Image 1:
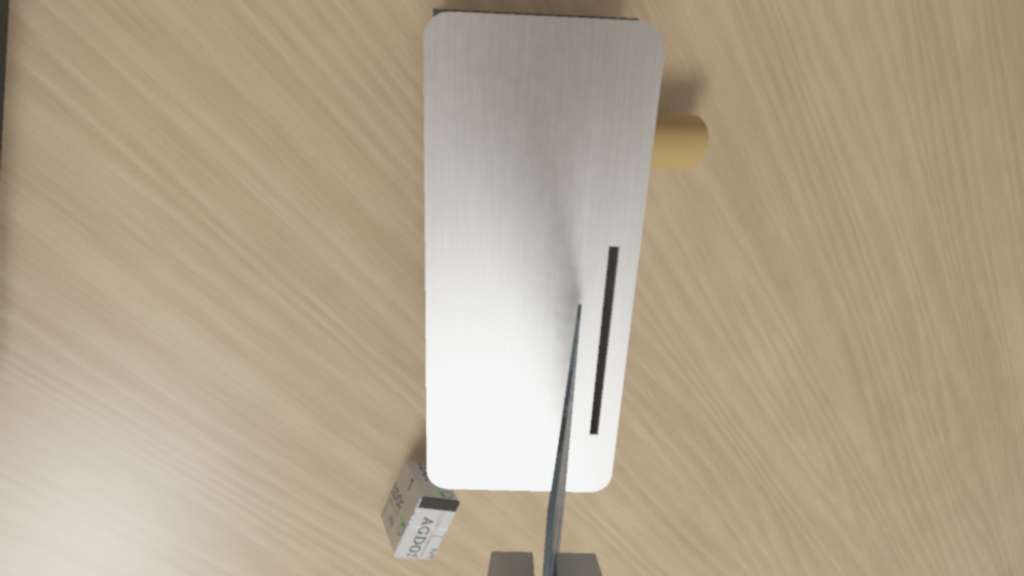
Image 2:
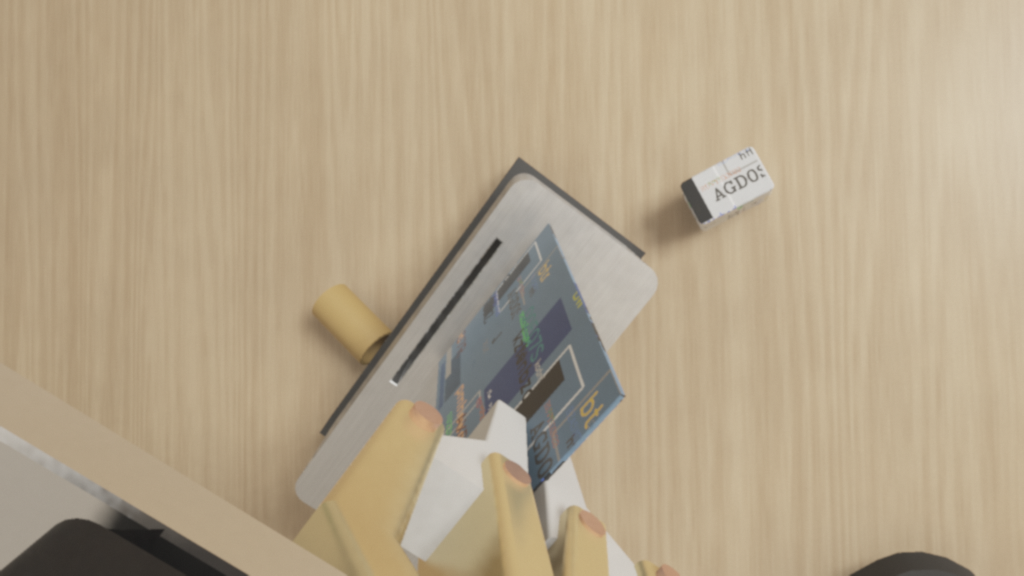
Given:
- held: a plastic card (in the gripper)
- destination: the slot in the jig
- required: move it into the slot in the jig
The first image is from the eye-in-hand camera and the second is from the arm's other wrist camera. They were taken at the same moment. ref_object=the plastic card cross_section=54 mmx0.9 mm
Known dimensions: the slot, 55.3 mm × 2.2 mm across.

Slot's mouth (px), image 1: x=603, y=346
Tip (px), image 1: x=572, y=400
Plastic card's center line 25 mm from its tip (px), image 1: x=566, y=449
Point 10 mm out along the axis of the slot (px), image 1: x=609, y=365
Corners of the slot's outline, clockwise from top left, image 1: x=609, y=248, x=618, y=248, x=597, y=433, x=589, y=433
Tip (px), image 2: x=492, y=296
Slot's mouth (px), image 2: x=445, y=313
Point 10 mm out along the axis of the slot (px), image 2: x=441, y=323
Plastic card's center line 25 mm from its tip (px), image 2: x=496, y=336
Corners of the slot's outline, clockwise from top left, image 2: x=495, y=238, x=501, y=243, x=397, y=384, x=391, y=380
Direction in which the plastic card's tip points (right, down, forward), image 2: [-0.07, -0.40, 0.91]
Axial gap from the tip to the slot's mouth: 4.6 mm
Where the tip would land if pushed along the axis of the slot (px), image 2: x=492, y=292
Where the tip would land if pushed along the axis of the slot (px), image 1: x=570, y=391
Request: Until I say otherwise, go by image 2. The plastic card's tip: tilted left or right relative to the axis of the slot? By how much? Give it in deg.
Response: 7 degrees left
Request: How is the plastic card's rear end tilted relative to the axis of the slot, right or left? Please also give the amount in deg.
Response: 7 degrees right
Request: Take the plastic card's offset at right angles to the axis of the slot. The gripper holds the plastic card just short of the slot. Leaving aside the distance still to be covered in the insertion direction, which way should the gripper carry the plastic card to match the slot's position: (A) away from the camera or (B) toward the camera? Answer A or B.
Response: A
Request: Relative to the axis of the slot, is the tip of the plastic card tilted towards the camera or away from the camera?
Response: Towards
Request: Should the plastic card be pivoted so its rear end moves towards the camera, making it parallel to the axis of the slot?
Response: Yes
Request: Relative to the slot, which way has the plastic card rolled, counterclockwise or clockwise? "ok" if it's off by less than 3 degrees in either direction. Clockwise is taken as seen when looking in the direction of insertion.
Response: ok
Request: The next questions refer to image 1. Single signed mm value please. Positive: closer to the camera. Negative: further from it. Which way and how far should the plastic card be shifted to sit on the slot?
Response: 10.9
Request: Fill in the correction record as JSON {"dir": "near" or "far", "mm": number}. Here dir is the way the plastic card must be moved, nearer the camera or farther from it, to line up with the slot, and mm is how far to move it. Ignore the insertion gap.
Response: {"dir": "near", "mm": 10.9}
